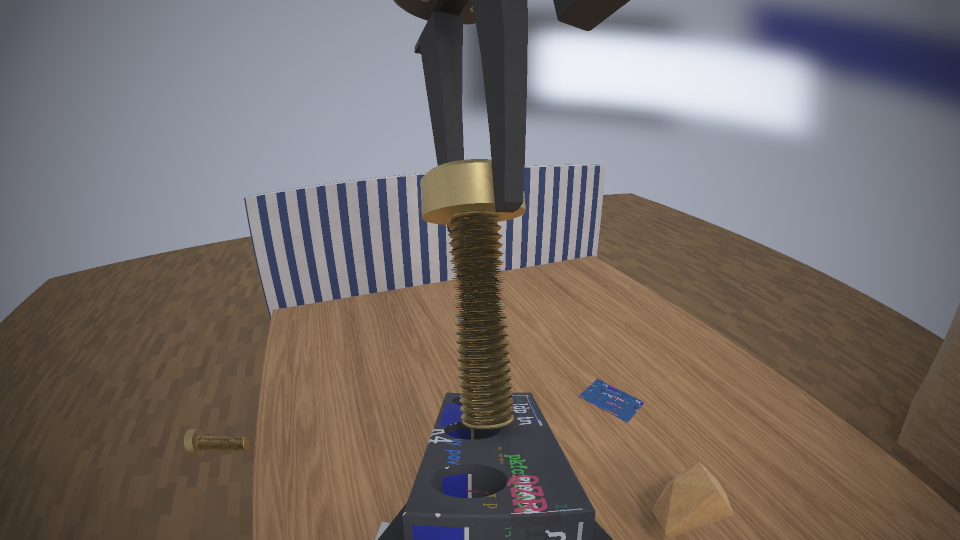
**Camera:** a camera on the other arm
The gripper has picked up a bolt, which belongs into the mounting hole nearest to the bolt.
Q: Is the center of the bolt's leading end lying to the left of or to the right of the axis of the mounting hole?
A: Right
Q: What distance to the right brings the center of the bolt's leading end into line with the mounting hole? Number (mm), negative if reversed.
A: -6
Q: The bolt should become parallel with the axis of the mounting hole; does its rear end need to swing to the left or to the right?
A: Right
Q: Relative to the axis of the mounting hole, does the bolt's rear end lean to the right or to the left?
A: Left
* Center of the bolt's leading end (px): [487, 421]
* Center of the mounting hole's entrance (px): [472, 429]
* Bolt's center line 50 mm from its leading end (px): [478, 287]
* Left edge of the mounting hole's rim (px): [443, 429]
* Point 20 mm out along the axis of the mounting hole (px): [471, 378]
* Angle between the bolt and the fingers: 0°
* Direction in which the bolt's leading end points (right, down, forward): [0.07, 1.00, -0.06]
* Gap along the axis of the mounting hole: 3 mm
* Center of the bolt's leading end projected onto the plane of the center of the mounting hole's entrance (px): [487, 429]
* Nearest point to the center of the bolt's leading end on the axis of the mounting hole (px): [471, 421]
